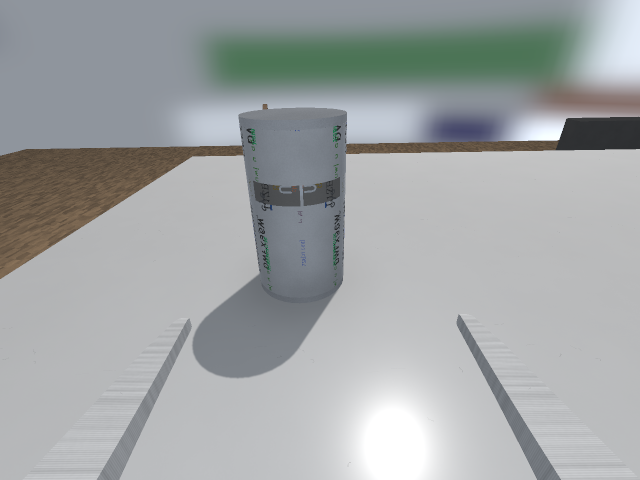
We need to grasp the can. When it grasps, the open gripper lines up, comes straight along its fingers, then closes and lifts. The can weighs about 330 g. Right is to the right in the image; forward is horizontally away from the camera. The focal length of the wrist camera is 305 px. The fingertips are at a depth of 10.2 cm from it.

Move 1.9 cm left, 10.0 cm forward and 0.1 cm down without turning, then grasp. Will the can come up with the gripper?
No.

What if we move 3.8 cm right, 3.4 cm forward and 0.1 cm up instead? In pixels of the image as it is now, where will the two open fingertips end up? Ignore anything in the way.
[308, 262] and [515, 259]

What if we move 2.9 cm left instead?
[103, 323] and [369, 319]
